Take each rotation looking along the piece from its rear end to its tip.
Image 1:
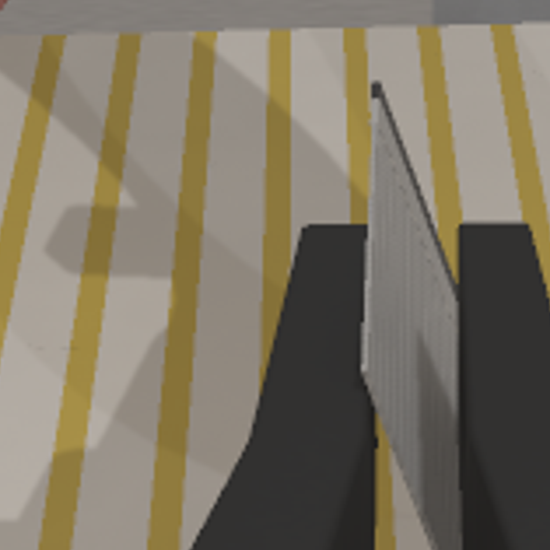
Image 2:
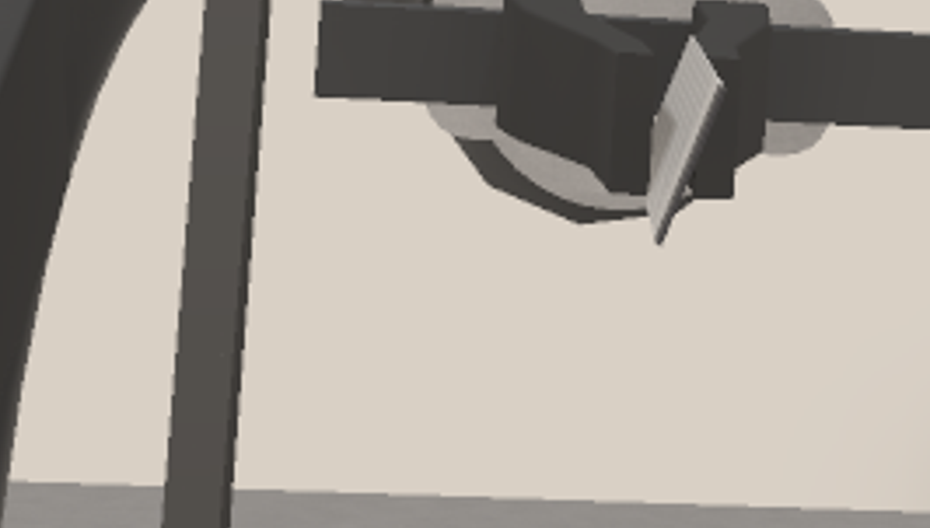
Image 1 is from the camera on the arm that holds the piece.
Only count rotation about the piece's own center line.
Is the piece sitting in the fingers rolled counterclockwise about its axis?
yes
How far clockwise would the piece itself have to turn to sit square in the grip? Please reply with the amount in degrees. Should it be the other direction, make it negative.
+19
